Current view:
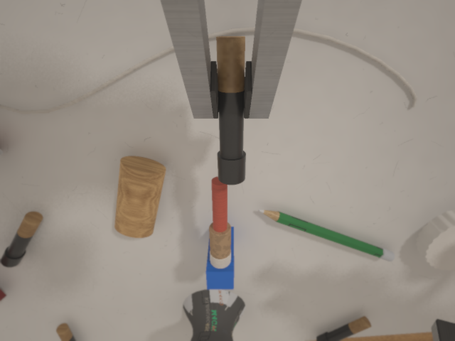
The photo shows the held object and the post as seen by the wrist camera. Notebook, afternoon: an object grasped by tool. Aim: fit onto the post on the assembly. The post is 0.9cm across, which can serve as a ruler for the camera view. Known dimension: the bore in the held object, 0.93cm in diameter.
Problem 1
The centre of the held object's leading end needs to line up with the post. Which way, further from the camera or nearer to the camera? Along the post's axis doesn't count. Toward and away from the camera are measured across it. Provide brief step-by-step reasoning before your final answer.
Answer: Leading end at (231, 177), post at (219, 180)
Gap along the axis ≈ 7.1 mm
Pushed straight on, it lands at (231, 189)
Its miss has a component of 8.6 px nearer to the camera
Scale that way ≈ 1.07 px/mm
Offset = 8.6 / 1.07 = 8.0 mm
So: further
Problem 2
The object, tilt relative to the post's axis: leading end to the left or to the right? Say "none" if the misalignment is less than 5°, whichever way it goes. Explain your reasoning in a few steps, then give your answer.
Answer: Leading end at (231, 177)
50 mm back along its center line: (231, 73)
If it were straight, that would be at (233, 74)
The difference has a component of 2.5 px to the left
At about 2.47 px/mm, that's 2.5 / 2.47 = 1.0 mm
Its back end leans asin(1.0 / 50) = 1° that way, so its leading end points to the right
So: none
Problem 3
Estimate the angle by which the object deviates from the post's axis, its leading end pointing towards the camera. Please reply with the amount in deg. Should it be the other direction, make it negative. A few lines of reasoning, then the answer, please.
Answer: If it were straight, the object would be seen about 57° from end-on
It's seen about 58° from end-on
Its back end leans 58 - 57 = 1° further from the camera, so its leading end points nearer to the camera
So: 1
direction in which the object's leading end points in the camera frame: [0.01, 0.86, 0.52]
